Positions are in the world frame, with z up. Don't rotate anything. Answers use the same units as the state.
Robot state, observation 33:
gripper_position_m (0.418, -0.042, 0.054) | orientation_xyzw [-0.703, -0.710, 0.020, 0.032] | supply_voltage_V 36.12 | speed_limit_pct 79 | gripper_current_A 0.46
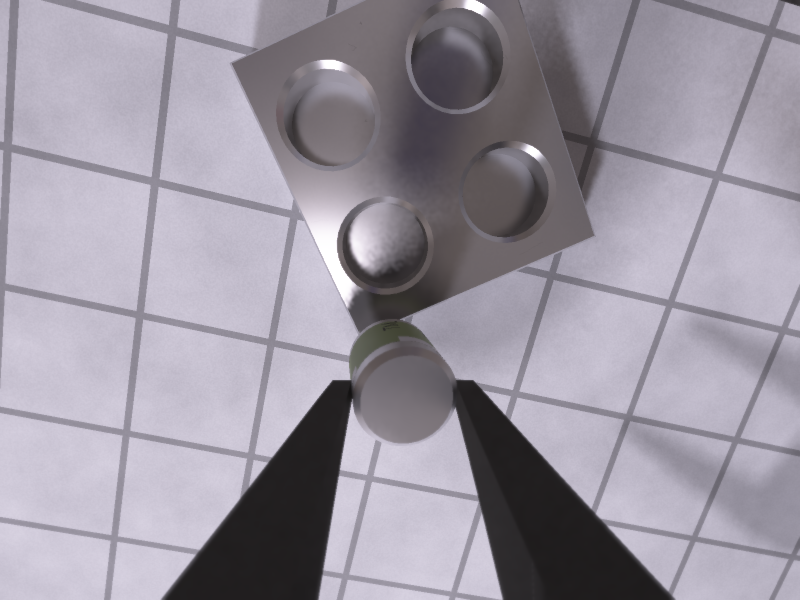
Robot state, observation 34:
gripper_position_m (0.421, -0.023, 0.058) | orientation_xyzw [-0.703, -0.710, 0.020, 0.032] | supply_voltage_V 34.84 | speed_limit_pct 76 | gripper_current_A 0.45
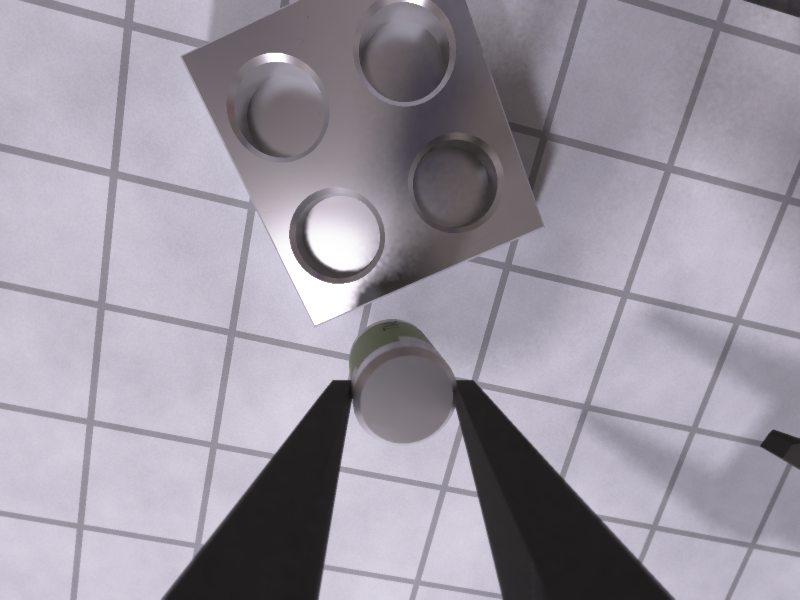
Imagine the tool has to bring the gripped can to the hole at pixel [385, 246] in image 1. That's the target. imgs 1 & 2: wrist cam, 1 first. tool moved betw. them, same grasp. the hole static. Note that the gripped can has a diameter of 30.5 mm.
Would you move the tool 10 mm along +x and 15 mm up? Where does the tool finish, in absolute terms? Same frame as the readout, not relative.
(0.431, -0.023, 0.073)
